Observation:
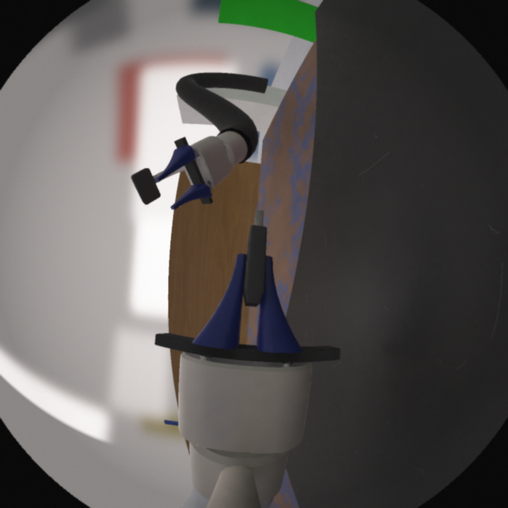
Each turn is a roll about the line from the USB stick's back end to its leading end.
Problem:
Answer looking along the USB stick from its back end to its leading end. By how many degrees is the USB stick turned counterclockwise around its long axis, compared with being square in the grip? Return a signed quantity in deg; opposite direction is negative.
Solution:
-6
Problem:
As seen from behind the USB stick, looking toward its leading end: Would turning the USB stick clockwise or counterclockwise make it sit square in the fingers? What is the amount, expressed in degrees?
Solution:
6 degrees counterclockwise
